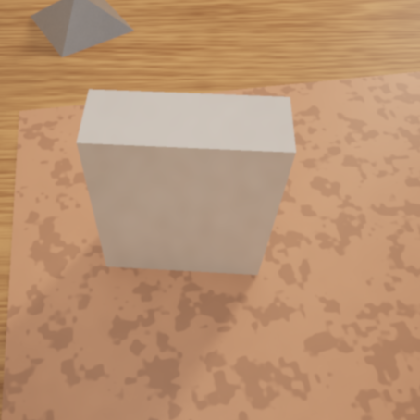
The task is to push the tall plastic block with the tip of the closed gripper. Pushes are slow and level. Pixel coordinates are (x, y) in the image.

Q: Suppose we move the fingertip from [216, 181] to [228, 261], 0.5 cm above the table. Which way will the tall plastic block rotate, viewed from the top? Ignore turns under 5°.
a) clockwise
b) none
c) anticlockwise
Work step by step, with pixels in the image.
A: In the image, it goes mostly down.
The center of mass is at [184, 194]. Projected to the push's height, it's at [183, 240].
The push's line passes right of the center of mass.
Pushing down, right of the center of mass, turns it clockwise.
Answer: a
